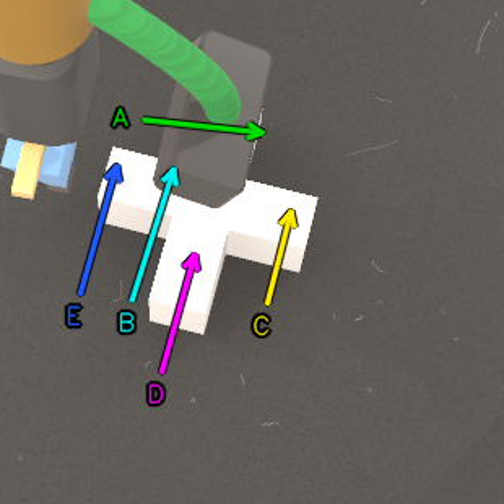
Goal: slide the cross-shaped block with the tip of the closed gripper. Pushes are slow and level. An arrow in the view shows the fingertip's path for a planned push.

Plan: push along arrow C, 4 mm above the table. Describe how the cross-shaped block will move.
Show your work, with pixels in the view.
The push goes from (267, 303) to (291, 211).
In the view, it goes mostly up.
The center of mass is at (206, 210). Projected to the push's height, it's at (206, 219).
The push's line passes right of the center of mass.
Pushing up, right of the center of mass, turns it counterclockwise.
Answer: It slides, and turns counterclockwise by about 35° (seen from above).
